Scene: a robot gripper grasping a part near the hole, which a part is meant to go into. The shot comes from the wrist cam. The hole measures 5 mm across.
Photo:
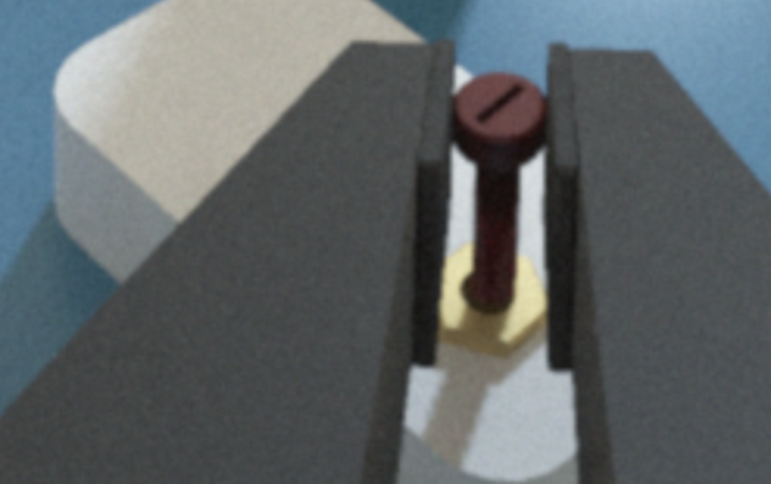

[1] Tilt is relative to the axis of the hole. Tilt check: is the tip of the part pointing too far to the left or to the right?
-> right
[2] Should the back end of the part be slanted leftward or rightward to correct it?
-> It should be slanted rightward.
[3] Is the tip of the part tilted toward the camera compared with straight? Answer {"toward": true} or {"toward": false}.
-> {"toward": false}
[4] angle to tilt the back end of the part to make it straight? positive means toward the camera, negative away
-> -2°
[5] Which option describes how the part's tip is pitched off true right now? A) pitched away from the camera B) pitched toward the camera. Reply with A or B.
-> A
